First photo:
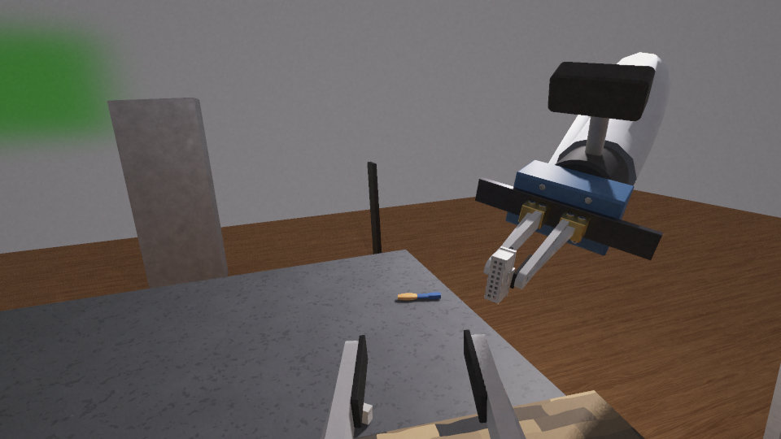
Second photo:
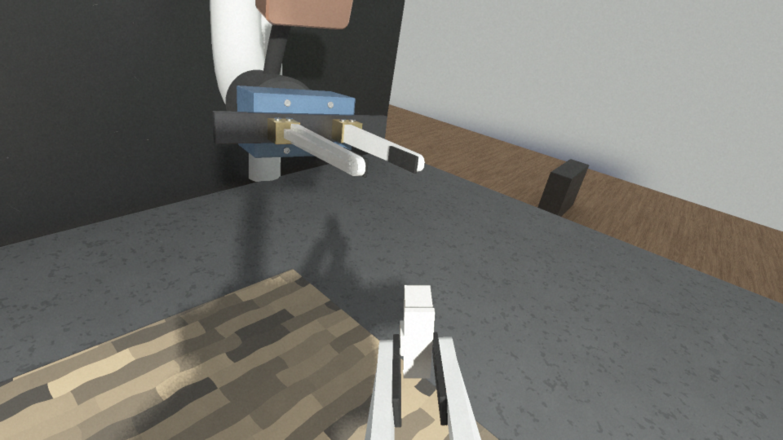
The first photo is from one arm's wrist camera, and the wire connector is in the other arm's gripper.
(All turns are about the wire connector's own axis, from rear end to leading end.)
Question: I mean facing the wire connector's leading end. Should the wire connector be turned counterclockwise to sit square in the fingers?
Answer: no
